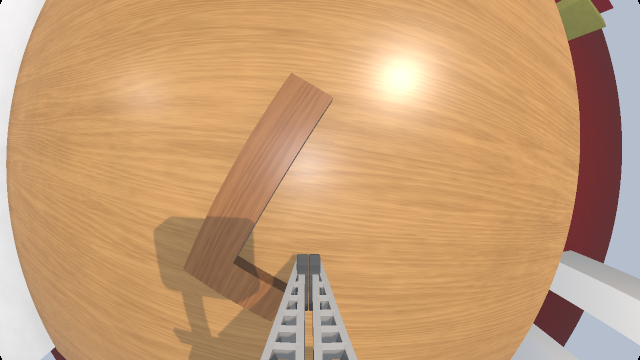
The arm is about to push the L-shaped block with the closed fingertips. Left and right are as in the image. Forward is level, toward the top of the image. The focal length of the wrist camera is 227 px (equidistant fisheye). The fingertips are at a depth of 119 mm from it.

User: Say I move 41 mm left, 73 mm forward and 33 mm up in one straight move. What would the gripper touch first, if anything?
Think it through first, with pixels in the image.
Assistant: Path of the gripper's tip: (308, 258) to (203, 112)
Height above the table: 5 mm to 38 mm
Nothing is in the way.
Answer: Nothing

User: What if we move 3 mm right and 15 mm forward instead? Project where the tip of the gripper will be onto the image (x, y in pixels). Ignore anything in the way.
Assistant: (314, 233)
